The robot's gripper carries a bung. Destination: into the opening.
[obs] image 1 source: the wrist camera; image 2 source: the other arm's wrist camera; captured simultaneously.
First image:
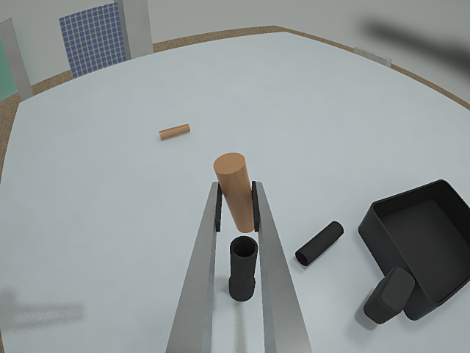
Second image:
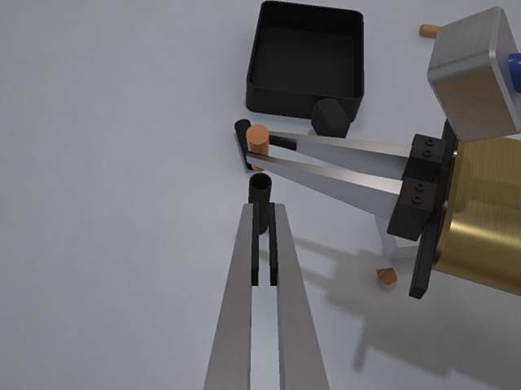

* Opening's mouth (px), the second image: [260, 181]
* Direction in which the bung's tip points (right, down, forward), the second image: [0.03, 0.34, 0.94]
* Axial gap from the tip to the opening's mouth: 20 mm
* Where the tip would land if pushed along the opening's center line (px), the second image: [258, 180]
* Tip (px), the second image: [259, 164]
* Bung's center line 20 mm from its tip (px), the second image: [258, 151]
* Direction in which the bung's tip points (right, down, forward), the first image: [0.20, 0.72, 0.67]
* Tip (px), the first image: [246, 224]
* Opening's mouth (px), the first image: [244, 247]
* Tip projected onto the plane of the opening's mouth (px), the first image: [245, 244]
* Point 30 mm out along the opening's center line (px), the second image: [262, 157]
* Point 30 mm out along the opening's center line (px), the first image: [245, 215]

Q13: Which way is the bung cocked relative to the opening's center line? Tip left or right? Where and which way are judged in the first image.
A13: Right

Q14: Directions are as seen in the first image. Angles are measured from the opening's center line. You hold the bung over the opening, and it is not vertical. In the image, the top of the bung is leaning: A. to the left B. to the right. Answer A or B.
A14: A
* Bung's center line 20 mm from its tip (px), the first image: [239, 199]
